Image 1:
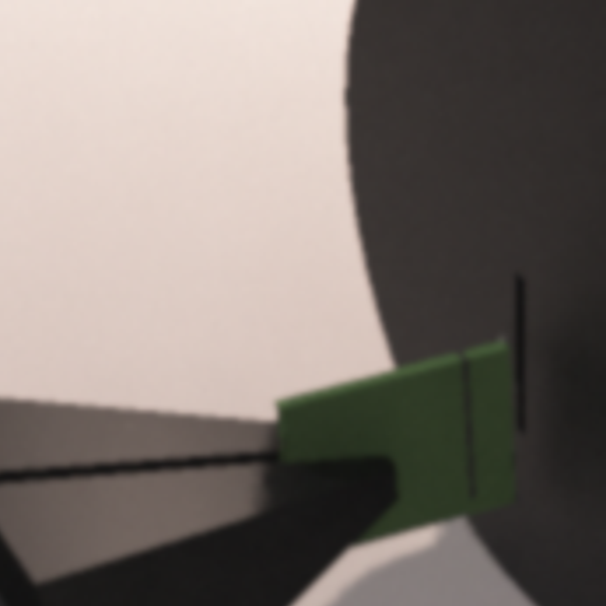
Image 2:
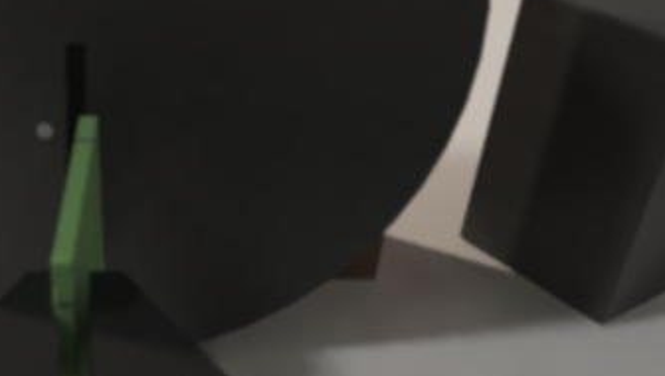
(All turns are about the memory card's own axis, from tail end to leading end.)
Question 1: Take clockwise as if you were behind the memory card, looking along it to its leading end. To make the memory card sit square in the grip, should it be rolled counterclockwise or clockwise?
clockwise
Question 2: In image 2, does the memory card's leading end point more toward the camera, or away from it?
away
